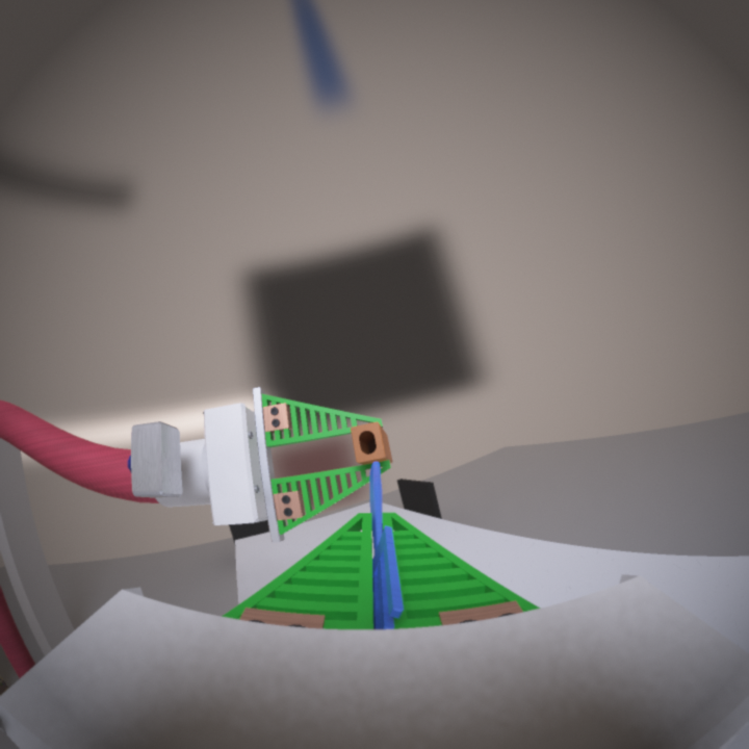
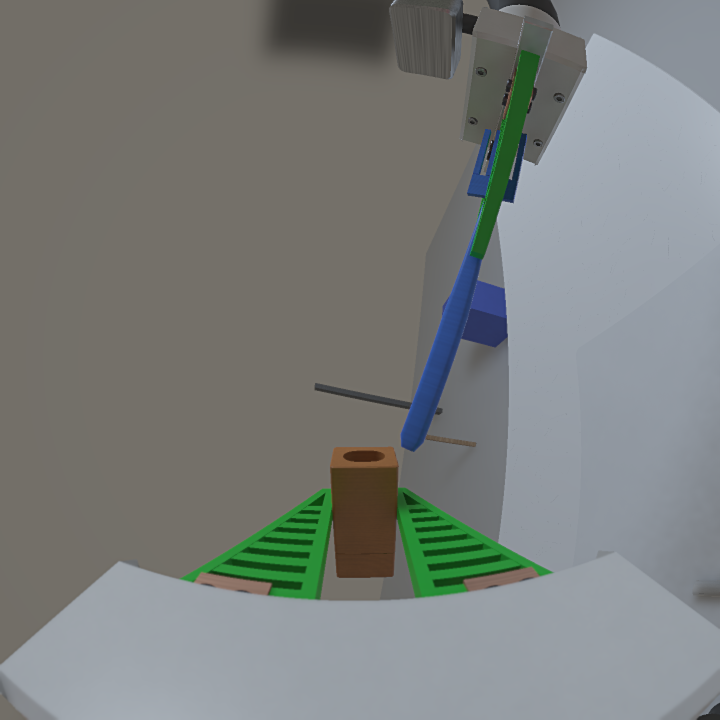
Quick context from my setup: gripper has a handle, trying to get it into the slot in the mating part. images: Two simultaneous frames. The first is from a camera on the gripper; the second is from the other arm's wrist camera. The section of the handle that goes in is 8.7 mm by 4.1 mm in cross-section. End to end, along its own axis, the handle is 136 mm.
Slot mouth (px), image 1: (367, 442)
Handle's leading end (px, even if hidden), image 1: (374, 466)
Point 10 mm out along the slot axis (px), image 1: (364, 440)
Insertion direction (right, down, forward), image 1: [0.11, 0.32, 0.94]
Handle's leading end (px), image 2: (407, 448)
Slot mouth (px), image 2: (364, 456)
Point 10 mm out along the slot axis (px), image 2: (363, 428)
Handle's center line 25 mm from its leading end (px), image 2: (433, 380)
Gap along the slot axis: 1.7 mm
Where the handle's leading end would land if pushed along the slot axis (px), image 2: (407, 453)
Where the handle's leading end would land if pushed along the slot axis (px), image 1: (375, 467)

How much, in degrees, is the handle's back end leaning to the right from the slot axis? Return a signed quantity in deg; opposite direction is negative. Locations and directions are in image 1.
+8

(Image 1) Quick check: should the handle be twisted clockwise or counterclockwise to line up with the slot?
counterclockwise

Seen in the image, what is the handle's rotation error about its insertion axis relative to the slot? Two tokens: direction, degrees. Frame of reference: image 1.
clockwise 30

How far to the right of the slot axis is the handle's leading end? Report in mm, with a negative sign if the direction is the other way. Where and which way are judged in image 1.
+4.4

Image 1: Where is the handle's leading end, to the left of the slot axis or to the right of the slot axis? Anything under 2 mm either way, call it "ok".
Right

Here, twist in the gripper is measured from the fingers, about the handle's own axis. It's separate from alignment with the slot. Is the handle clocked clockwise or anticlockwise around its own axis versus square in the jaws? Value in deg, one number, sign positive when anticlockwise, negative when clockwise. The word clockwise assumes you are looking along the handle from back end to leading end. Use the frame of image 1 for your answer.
-18

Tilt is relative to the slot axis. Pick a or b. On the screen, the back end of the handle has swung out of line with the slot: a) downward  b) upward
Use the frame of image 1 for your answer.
a

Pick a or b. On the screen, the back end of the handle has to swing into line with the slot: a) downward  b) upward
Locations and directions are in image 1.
b

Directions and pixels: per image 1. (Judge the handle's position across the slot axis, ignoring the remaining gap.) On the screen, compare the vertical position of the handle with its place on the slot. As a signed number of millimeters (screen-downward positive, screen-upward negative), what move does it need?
-14.5 mm

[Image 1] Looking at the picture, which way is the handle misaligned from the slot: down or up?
Down

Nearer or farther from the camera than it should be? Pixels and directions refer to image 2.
farther

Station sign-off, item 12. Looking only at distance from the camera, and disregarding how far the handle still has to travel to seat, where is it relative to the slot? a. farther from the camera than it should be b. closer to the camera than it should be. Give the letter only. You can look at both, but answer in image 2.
a
